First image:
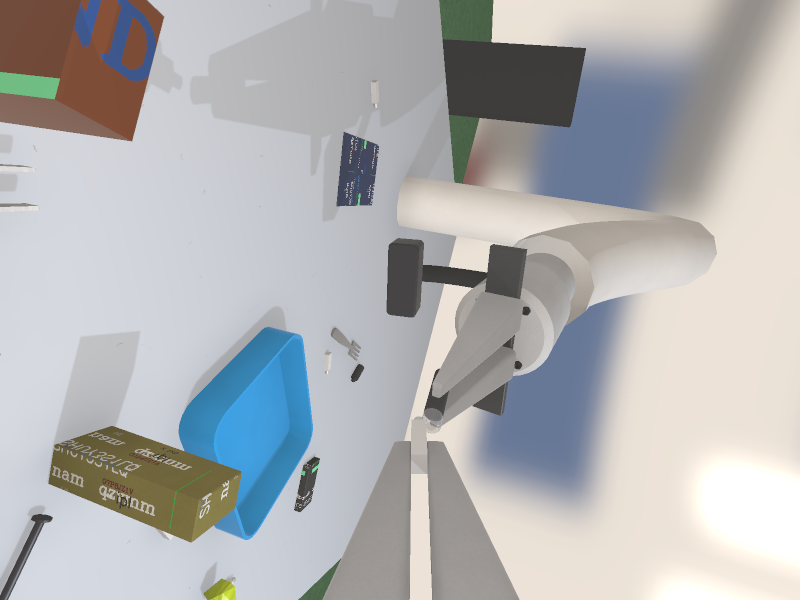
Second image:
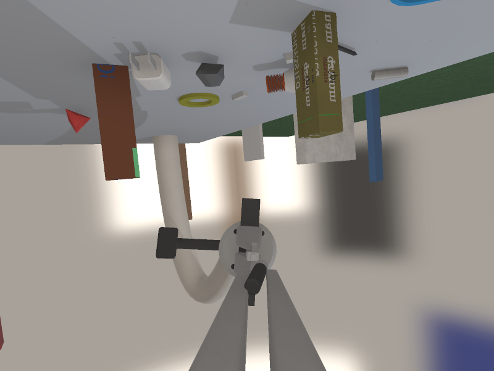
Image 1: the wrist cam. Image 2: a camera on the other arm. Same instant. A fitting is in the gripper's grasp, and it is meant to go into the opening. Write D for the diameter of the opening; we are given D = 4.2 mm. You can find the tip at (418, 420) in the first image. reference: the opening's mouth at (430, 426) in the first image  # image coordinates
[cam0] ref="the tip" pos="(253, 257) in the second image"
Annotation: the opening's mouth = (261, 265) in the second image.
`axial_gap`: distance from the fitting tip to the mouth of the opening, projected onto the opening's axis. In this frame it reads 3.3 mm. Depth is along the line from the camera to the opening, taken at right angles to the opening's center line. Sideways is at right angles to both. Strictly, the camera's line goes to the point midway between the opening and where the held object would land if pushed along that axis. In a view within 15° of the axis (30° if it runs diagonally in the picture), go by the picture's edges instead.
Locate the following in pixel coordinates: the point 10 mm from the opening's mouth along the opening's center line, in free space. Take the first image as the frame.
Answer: (425, 446)
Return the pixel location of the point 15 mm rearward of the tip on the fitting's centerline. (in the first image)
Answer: (419, 444)
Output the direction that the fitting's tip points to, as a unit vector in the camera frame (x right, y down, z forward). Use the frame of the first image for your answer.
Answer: [0.04, -0.28, 0.96]
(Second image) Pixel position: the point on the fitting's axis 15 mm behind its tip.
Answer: (252, 255)
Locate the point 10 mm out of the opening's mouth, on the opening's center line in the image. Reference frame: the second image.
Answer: (264, 260)
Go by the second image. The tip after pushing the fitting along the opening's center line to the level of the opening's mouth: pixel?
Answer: (252, 258)
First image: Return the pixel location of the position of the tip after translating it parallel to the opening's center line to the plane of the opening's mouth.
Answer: (420, 414)
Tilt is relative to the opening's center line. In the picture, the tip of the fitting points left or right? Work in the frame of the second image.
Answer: right
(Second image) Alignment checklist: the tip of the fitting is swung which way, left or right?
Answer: right
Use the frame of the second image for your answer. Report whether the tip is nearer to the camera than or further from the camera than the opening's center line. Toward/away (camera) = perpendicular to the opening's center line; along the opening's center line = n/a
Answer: nearer
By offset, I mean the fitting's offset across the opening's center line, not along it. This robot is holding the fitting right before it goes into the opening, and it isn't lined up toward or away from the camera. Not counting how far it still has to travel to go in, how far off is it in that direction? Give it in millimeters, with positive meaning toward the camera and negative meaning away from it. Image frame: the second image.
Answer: +1 mm
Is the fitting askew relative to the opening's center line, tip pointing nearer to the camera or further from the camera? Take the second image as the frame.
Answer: nearer
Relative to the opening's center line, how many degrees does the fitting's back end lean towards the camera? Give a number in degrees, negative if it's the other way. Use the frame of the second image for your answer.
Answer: -18
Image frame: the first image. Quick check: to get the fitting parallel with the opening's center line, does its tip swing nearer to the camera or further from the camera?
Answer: nearer
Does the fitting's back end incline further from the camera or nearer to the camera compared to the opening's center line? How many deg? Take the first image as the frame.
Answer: 16° nearer
